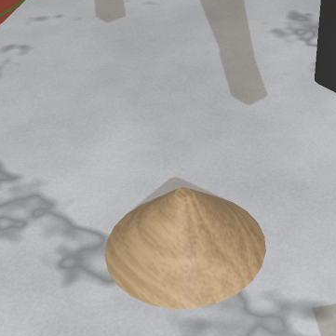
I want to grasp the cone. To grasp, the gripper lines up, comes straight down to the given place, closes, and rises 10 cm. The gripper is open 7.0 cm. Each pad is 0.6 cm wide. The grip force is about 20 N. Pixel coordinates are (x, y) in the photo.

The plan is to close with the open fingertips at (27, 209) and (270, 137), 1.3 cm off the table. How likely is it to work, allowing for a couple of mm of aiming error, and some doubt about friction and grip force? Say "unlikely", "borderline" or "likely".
unlikely
